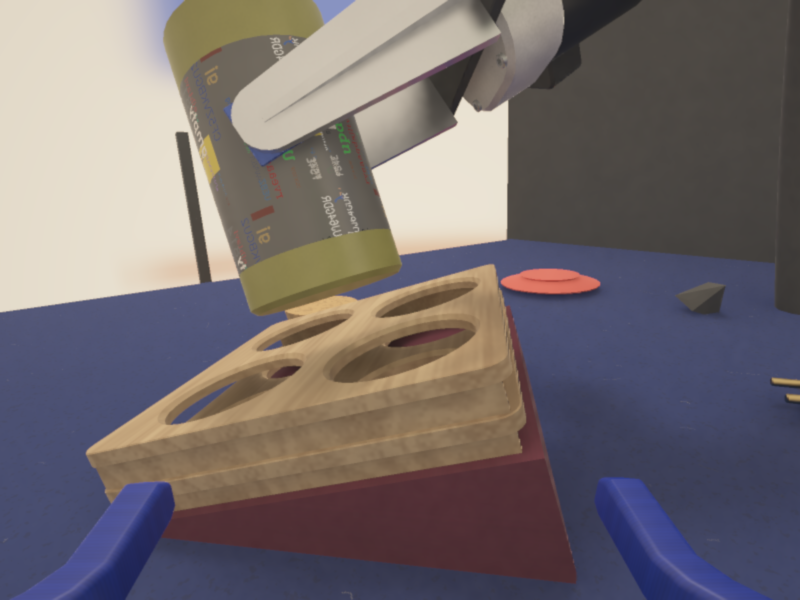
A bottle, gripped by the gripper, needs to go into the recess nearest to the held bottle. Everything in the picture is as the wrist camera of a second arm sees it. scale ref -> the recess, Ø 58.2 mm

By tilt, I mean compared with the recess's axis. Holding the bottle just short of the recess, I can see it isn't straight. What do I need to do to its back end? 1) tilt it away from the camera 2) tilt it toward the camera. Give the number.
2

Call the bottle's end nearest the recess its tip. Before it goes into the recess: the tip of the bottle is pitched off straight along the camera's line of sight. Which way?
Toward the lens
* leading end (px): (330, 293)
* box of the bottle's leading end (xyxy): [258, 271, 398, 316]
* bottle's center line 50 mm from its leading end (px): (288, 164)
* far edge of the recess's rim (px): (391, 327)
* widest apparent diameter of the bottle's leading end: 146 px
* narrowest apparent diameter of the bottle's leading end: 7 px
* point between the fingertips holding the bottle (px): (265, 168)
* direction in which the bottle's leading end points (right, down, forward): [0.31, 0.95, 0.01]
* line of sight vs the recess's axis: 74 deg
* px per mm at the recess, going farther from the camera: 0.8
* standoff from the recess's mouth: 2.67 cm
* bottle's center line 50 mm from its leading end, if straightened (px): (282, 158)
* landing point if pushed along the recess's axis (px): (353, 359)
